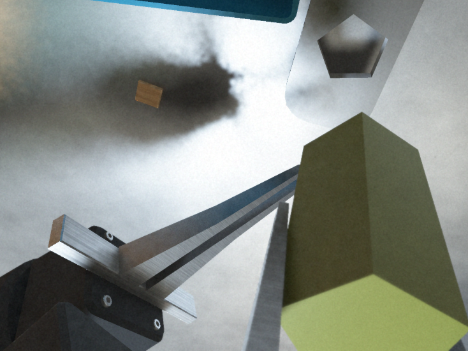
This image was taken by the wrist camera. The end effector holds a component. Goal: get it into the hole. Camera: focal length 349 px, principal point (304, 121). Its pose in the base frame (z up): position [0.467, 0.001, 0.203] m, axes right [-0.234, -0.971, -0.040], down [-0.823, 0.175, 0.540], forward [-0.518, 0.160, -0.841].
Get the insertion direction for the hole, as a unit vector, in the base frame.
[0.00, 0.00, -1.00]

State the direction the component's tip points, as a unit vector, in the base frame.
[-0.05, -0.06, -1.00]

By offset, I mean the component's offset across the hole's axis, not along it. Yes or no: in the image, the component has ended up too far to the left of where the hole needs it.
Yes

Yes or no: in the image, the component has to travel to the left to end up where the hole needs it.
No

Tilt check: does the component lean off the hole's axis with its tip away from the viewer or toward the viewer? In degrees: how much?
3 deg away

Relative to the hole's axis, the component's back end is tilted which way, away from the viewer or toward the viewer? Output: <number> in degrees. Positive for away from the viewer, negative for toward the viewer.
-3

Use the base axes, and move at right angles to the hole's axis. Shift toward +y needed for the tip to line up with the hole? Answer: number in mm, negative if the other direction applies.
-4.8

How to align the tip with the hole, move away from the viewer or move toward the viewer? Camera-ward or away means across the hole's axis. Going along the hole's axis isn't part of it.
toward

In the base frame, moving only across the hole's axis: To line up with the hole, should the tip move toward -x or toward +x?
+x

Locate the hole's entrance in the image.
(351, 50)

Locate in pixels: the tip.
(358, 162)

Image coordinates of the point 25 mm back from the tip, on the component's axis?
(361, 218)

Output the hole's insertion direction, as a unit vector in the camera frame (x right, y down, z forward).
[0.04, -0.54, 0.84]

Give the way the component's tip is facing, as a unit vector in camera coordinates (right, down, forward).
[0.11, -0.51, 0.85]

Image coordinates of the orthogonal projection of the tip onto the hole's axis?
(371, 149)

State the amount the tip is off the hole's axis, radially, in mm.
6.5
